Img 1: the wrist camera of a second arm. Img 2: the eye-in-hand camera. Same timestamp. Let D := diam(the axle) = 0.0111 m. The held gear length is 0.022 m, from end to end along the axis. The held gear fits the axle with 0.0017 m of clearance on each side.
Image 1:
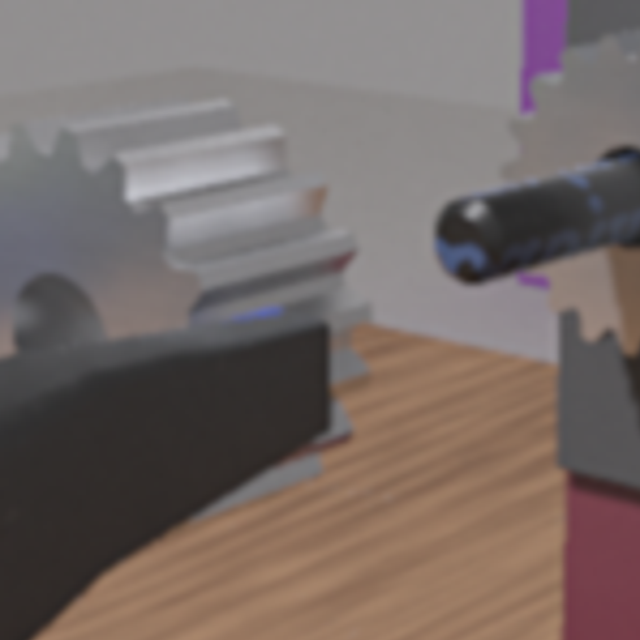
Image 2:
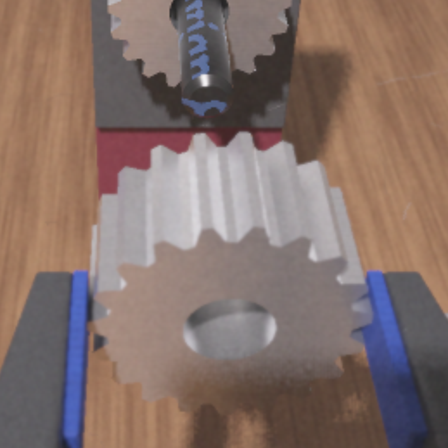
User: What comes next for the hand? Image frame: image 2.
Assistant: It's lined up and straight, so push it straight on.
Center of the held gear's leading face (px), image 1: (217, 301)
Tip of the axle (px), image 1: (459, 244)
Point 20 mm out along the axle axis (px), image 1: (351, 273)
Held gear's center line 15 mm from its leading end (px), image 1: (112, 329)
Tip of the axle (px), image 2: (208, 101)
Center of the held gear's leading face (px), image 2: (219, 233)
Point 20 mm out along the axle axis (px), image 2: (214, 160)
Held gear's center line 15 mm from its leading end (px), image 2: (225, 297)
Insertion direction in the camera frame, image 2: [0.00, -0.65, 0.76]
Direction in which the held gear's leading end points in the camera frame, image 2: [0.00, -0.65, 0.76]
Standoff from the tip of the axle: 41.2 mm
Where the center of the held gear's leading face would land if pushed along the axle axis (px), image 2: (205, 98)
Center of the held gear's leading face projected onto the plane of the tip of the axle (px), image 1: (456, 238)
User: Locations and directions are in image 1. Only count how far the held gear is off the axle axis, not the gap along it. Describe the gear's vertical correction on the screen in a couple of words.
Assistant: Move it down
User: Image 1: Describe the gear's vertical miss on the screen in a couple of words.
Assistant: Too far up
